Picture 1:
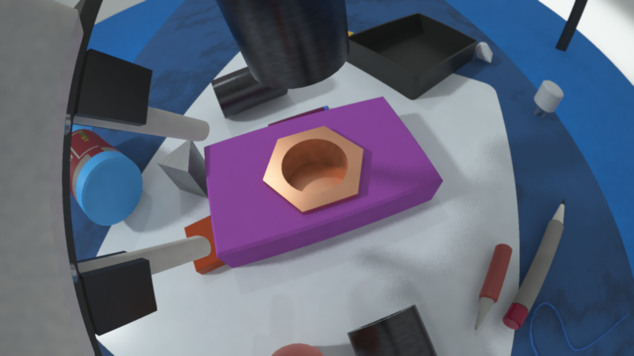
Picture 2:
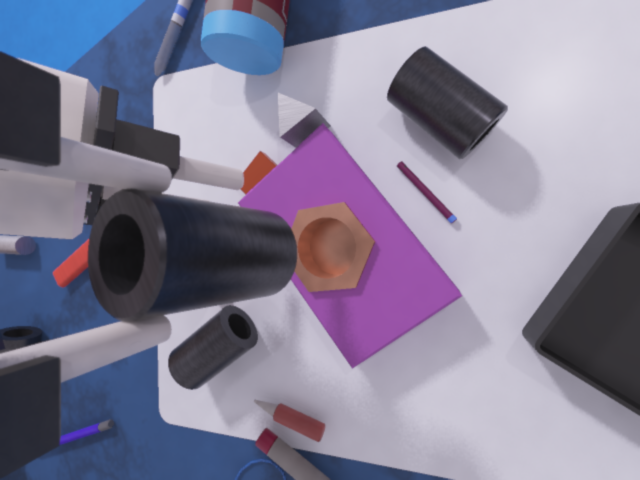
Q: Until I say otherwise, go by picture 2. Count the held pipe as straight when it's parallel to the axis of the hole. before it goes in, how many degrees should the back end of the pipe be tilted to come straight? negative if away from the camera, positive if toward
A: +11°
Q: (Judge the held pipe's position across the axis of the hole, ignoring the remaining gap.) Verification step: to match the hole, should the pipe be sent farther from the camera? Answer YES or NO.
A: NO
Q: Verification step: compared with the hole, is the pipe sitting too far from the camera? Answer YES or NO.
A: YES
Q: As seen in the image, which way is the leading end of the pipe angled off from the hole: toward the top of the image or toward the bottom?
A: bottom
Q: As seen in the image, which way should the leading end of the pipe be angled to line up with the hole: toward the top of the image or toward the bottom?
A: top
